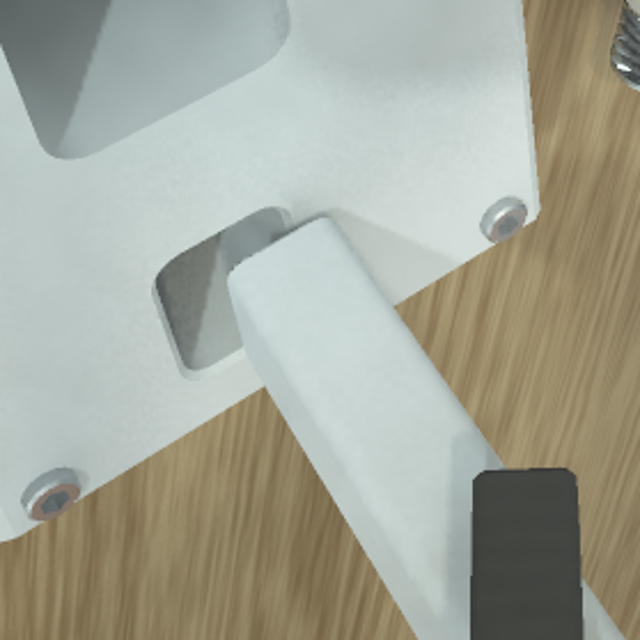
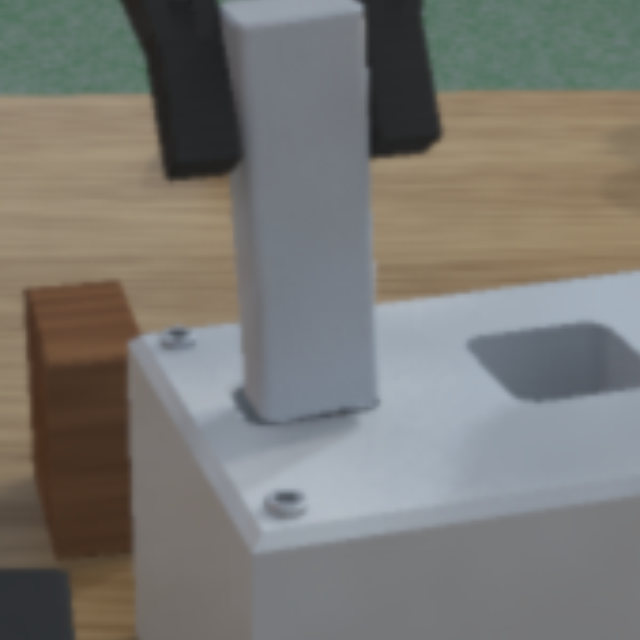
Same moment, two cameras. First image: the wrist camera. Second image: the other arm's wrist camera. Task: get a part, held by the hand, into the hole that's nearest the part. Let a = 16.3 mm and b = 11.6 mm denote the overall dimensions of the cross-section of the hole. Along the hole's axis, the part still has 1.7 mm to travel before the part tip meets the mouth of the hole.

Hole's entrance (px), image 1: (235, 295)
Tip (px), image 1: (286, 285)
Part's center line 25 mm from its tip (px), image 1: (443, 526)
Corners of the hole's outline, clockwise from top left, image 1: (152, 274), (280, 202), (309, 314), (191, 384)
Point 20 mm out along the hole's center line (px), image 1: (351, 476)
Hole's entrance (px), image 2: (302, 396)
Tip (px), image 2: (311, 397)
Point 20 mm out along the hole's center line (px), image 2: (303, 244)
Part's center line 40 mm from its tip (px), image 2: (293, 79)
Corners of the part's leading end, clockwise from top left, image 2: (245, 392), (353, 371), (378, 403), (267, 424)
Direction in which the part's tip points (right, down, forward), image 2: [0.09, 0.88, 0.46]
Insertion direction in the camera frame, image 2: [0.03, 0.89, 0.45]
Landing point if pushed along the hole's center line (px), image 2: (311, 410)
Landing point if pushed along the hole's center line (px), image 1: (277, 272)
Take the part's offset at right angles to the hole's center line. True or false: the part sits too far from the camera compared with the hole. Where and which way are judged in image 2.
False
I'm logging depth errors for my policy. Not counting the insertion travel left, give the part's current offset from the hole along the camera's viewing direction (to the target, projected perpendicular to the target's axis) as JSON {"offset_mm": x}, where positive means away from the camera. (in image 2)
{"offset_mm": -3.9}
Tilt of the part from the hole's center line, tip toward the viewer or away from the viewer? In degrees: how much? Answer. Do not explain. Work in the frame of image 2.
Away, 0.9°
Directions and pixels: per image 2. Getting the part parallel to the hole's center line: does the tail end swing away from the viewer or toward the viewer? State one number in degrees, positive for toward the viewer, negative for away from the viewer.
-0.9
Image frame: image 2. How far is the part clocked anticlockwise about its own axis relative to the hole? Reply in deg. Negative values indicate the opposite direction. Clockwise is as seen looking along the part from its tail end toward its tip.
-0.4
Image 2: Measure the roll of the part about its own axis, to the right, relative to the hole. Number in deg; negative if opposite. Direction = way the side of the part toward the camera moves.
-0.4
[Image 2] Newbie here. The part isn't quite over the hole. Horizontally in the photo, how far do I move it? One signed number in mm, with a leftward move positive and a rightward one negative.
+1.1 mm
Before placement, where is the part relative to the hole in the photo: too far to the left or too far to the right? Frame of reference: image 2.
It's too far to the right.
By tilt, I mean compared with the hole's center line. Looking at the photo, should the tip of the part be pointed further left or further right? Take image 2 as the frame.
It should be pointed further left.
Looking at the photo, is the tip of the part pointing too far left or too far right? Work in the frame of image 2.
It's pointing too far right.
